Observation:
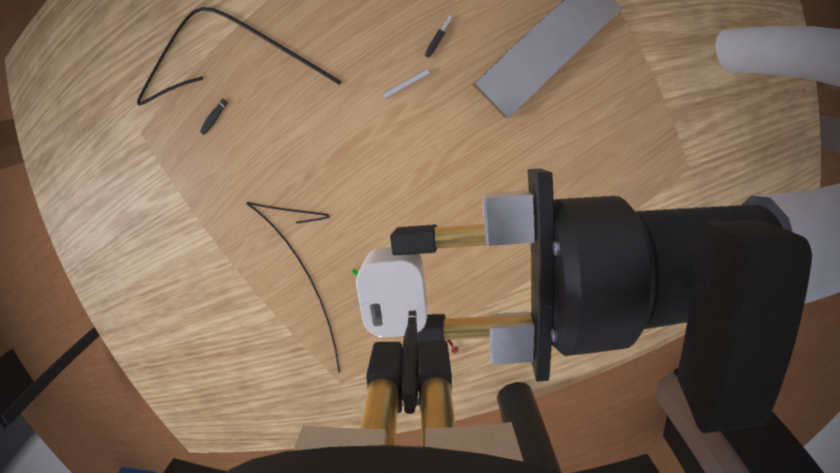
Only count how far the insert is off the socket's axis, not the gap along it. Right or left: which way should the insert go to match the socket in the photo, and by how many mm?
Left, 13.5 mm
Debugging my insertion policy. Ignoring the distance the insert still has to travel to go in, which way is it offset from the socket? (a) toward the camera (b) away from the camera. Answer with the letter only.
a
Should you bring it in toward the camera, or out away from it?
Out away from it
